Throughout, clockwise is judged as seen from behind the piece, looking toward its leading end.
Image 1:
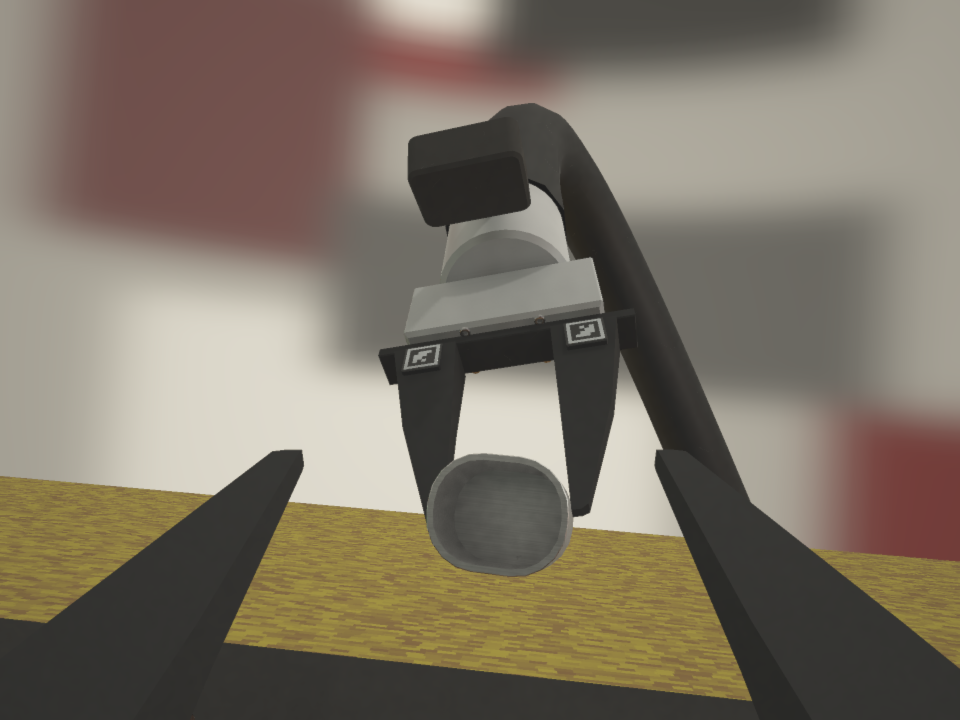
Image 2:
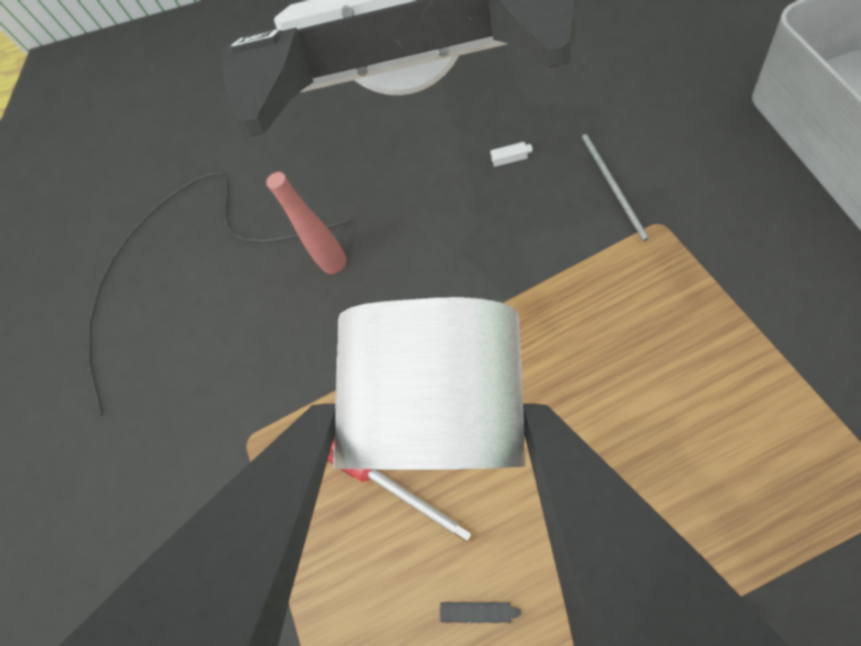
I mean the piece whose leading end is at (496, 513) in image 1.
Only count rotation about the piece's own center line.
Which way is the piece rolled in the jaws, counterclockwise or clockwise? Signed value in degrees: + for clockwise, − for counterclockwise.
-13
